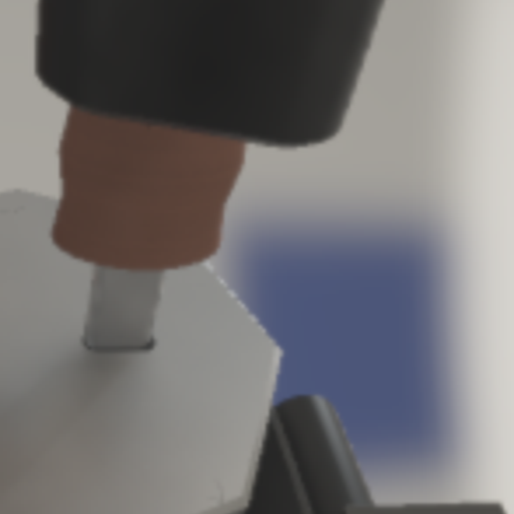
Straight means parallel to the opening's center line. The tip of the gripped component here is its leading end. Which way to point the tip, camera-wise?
Toward the camera.
